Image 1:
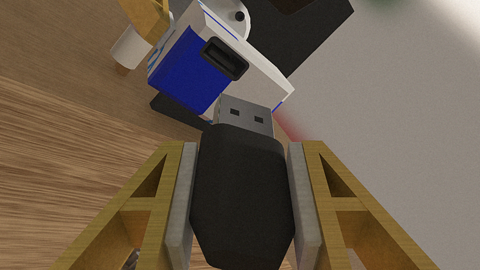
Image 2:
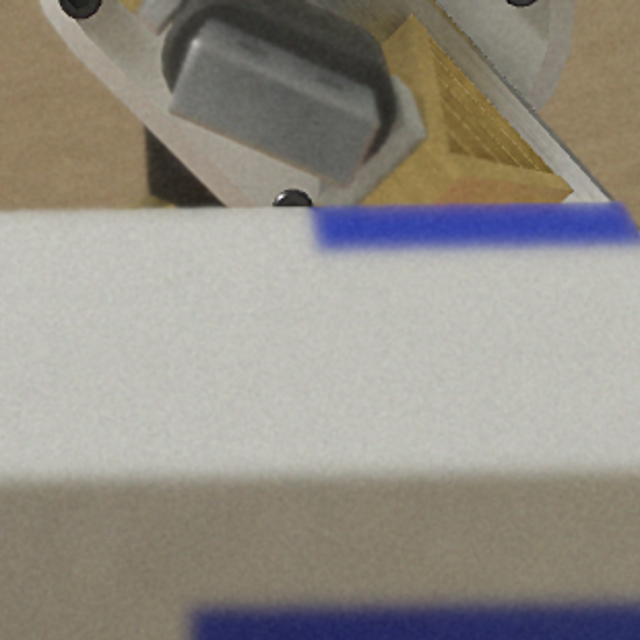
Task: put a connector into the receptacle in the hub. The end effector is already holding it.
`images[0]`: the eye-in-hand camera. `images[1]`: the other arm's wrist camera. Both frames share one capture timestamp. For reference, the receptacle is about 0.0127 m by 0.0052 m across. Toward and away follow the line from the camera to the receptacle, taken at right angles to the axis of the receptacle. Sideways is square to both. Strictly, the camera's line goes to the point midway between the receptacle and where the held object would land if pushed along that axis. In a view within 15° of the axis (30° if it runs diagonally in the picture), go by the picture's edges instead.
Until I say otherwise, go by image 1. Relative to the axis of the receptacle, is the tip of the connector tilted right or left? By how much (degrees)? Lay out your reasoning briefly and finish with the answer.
Tip at [242, 108]
30 mm back along its center line: [243, 222]
If it were straight, that would be at [290, 205]
The difference has a component of 50.3 px left
At about 6.66 px/mm, that's 50.3 / 6.66 = 7.6 mm
Its back end leans asin(7.6 / 30) = 15° that way, so its tip points right
Answer: 15 degrees right

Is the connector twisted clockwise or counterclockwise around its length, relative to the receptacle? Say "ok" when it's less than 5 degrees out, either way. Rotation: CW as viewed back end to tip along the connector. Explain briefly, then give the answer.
Across its tip, its midline runs from [217, 100] to [267, 116]
Matched to the receptacle, that would run from [222, 92] to [261, 122]
So it's rolled about 22° counterclockwise
Answer: Counterclockwise

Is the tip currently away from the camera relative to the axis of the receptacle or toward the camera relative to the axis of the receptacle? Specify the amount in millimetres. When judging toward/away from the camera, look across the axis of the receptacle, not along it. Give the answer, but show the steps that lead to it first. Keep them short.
Image 1: tip at [242, 108], receptacle at [225, 59]
Image 2: tip at [273, 116], receptacle at [310, 314]
Let g be the gap along the axis, d the offset away from image 1's camera, and s the offset to the right in image 1
s ≈ -1.5 mm
In image 1 it looks 11.0 mm out along the axis: 0.4 g + 0.92 d + 0.02 s = 11.0
In image 2 it looks 11.9 mm out along the axis: 0.51 g - 0.18 d + 0.84 s = 11.9
Solving: g = 26.0 mm, d = 0.7 mm
Answer: 0.7 mm away

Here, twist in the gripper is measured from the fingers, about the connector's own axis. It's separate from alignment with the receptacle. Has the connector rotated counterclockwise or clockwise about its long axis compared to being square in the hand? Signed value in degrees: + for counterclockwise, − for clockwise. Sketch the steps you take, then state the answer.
Across its tip, its midline runs from [217, 100] to [267, 116]
Square in the fingers, that would run from [215, 108] to [269, 108]
So it's rolled about 21° clockwise
Answer: -21
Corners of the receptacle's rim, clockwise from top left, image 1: [214, 38], [247, 65], [235, 78], [202, 53]
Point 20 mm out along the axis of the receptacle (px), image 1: [241, 90]
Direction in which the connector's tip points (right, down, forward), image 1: [0.01, -0.64, 0.77]
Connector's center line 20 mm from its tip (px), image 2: [281, 69]
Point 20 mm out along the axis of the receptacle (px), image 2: [280, 132]
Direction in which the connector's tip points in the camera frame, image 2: [-0.11, 0.46, -0.88]
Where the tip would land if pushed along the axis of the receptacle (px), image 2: [309, 346]
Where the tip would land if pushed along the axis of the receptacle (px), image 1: [221, 64]
